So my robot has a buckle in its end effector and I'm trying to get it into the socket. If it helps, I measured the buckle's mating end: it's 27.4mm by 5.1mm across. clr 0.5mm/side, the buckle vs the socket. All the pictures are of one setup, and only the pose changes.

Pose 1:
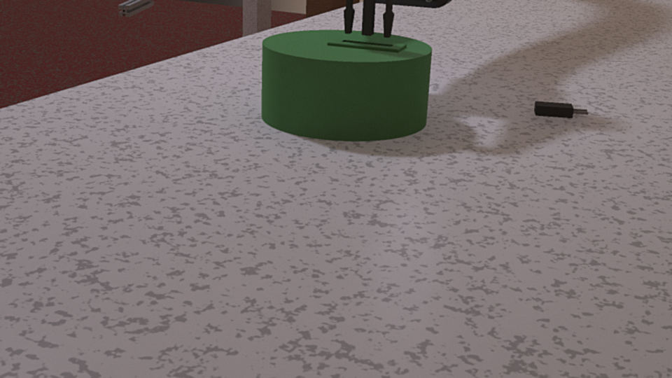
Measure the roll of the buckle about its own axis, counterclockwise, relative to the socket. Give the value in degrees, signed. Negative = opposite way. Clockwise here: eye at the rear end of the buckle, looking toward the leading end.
0
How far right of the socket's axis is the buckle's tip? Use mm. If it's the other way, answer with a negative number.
0.0
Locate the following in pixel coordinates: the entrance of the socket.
(367, 43)
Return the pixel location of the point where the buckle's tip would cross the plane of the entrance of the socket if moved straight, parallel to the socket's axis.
(367, 43)
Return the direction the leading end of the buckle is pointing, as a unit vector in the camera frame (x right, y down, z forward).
[-0.04, 0.94, 0.34]
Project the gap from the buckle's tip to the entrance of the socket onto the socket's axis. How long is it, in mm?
4.4 mm

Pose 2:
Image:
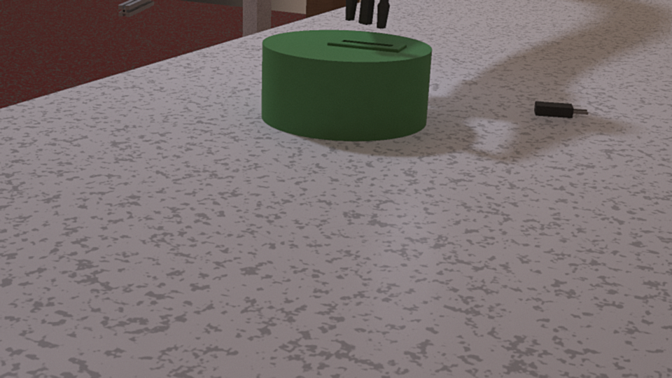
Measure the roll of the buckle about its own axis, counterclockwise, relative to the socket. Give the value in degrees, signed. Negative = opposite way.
-23
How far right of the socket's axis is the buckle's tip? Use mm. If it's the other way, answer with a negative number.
-1.6
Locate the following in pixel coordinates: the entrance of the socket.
(367, 43)
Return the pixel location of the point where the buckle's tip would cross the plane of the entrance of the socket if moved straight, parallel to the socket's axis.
(364, 43)
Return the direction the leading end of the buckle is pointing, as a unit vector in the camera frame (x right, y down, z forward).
[-0.09, 0.93, 0.35]
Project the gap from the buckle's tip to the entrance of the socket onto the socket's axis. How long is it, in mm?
10.5 mm

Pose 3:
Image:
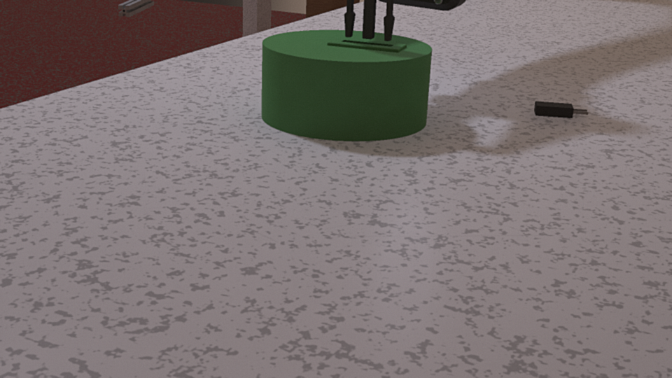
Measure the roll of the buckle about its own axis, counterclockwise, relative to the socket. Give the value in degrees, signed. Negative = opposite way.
0
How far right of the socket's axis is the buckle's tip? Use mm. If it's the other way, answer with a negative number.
0.4
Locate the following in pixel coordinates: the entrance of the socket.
(367, 43)
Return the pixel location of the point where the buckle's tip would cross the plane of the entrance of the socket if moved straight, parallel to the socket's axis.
(368, 43)
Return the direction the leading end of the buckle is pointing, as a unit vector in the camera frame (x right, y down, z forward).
[-0.04, 0.94, 0.34]
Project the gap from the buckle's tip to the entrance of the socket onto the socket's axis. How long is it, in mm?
2.5 mm

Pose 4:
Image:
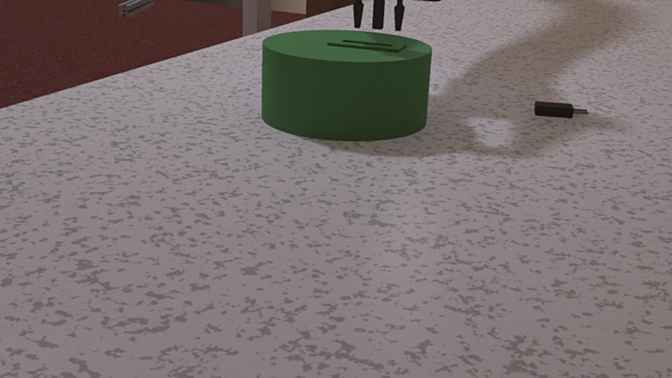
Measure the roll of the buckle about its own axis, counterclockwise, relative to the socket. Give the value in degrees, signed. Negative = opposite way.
8
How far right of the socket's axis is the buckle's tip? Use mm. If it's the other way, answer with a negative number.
5.2
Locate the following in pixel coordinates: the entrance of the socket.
(367, 43)
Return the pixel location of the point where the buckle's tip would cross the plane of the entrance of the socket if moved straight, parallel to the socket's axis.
(376, 44)
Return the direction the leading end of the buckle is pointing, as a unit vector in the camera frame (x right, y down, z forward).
[-0.04, 0.94, 0.34]
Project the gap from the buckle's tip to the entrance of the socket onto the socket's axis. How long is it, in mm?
8.2 mm

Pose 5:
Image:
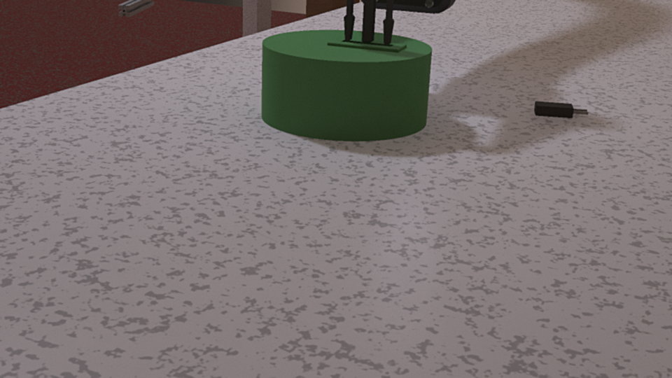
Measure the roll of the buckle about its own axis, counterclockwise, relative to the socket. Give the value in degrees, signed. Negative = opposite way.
0
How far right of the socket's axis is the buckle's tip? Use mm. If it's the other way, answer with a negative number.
0.2
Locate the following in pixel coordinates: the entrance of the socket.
(367, 43)
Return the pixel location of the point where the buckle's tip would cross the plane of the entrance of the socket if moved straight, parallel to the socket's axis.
(367, 43)
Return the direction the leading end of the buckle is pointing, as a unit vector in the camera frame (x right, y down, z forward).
[-0.04, 0.94, 0.33]
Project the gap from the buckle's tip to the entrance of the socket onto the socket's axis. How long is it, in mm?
0.9 mm

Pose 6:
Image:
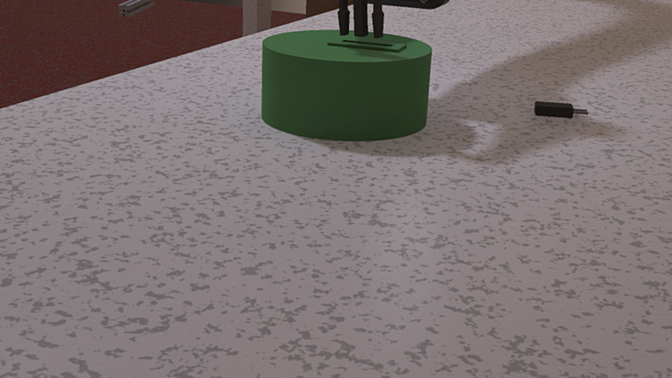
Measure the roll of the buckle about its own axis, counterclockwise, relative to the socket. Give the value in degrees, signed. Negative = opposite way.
-18
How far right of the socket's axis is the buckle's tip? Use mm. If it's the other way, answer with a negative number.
-3.3
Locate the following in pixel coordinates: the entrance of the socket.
(367, 43)
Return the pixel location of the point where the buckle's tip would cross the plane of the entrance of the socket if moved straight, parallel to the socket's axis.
(360, 46)
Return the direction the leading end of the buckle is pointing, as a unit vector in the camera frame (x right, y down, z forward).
[0.04, 0.95, 0.32]
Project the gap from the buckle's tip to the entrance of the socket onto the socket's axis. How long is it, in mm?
5.4 mm
